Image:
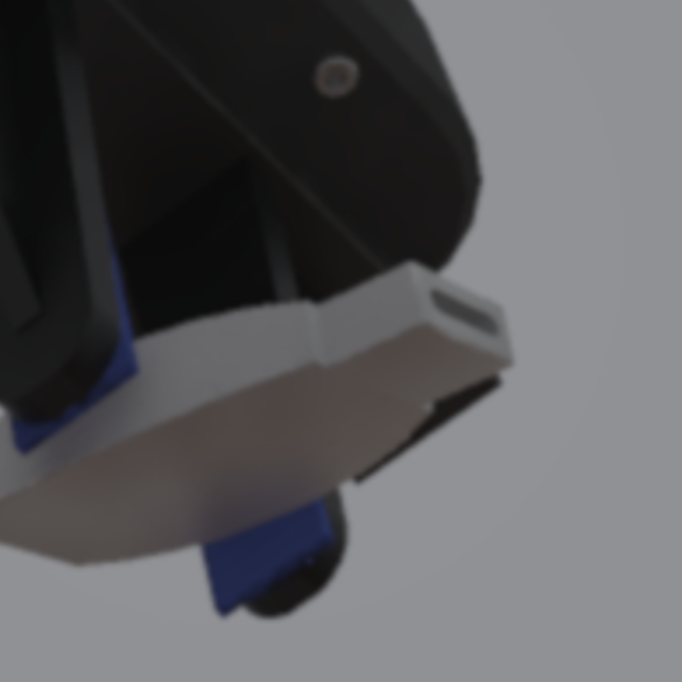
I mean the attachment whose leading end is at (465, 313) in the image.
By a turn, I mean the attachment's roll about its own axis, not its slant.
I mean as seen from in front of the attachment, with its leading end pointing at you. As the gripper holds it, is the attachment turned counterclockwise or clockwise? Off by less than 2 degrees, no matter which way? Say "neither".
Counterclockwise
